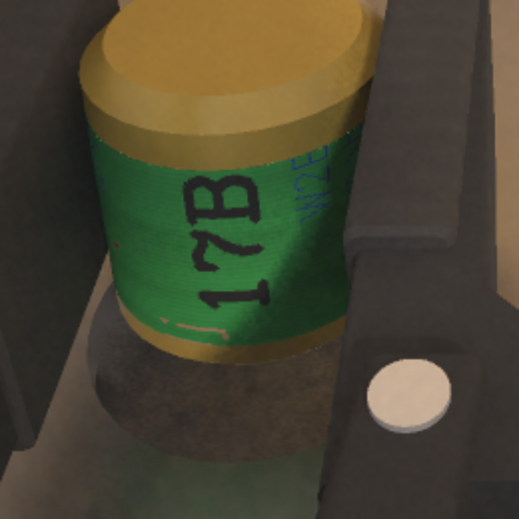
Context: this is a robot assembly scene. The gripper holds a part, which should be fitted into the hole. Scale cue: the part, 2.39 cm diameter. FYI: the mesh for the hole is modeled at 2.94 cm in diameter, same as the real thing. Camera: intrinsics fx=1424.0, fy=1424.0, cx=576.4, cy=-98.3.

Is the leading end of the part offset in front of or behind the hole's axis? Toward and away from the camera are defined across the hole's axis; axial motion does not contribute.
Behind

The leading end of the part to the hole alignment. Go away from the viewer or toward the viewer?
Toward

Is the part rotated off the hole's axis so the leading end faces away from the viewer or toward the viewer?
Toward

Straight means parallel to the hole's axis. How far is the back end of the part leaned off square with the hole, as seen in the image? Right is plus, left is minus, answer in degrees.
2°

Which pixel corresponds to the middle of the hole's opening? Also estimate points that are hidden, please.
(264, 315)

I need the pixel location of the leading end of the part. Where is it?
(263, 281)

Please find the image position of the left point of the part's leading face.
(144, 304)

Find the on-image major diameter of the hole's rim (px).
354

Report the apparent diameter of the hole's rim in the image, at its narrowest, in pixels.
257

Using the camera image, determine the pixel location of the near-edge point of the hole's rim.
(287, 455)

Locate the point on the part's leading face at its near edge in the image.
(277, 360)

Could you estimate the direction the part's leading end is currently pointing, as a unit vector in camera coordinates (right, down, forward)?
[0.00, 0.90, 0.43]

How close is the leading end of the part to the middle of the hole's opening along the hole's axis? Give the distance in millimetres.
2.3 mm

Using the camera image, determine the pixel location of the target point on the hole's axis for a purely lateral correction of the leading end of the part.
(261, 296)

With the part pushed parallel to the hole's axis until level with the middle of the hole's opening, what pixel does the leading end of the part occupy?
(267, 300)
